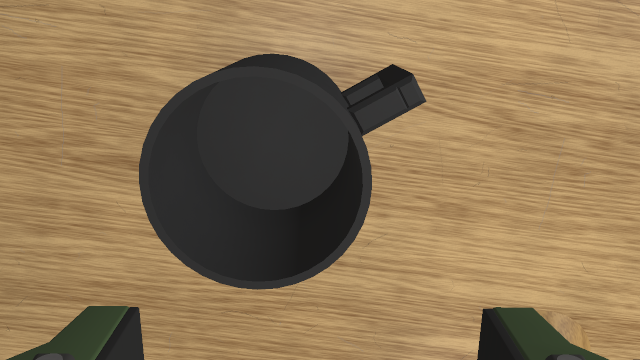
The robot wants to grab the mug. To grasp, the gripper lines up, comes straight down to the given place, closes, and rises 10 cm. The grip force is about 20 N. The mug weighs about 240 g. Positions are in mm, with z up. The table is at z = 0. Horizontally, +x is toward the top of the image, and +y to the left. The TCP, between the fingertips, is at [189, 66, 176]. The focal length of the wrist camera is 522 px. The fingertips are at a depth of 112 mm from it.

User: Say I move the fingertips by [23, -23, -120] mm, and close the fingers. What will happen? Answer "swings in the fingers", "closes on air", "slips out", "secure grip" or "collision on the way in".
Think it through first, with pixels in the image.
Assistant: Open fingertips: [281, 126] and [451, 127]
Their height above the table: 55 mm
Way in: clear.
The fingers overlap it by 32 mm from their tips.
Width at the pads: 10 mm
Once gripped, the pads press on it head-on.
Weight: about 240 g
Center of mass: [278, 147], 37 mm horizontally from the middle of where it's gripped
The pads can hold that.
Answer: secure grip

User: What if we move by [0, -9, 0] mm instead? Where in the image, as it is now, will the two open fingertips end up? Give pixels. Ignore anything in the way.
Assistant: [186, 335] and [521, 336]
